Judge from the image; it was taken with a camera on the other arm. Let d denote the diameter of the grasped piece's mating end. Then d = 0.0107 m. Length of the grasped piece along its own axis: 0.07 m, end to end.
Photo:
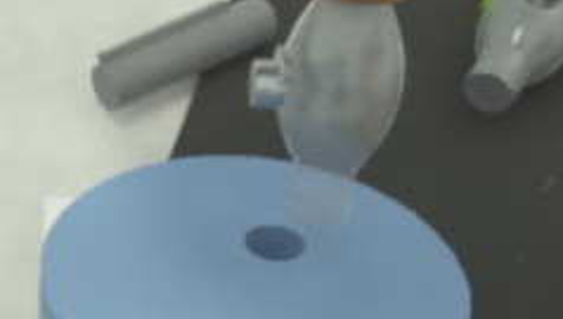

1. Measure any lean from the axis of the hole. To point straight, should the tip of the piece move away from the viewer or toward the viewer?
away

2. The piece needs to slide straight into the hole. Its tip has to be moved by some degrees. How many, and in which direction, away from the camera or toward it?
7 degrees, away from the camera.

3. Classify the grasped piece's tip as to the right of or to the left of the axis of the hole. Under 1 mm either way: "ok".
right

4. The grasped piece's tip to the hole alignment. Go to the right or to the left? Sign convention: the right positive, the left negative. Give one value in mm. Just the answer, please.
-6.4

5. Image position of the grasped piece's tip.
x=317, y=212

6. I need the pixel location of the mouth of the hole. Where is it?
x=274, y=242

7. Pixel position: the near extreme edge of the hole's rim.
x=271, y=260

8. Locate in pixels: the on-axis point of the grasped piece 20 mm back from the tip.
x=335, y=106

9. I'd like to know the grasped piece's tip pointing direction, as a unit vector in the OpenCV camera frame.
[-0.05, 0.87, 0.50]

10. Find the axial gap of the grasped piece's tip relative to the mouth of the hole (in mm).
7.7

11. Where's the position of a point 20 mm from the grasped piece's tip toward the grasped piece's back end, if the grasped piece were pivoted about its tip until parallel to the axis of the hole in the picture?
x=334, y=112
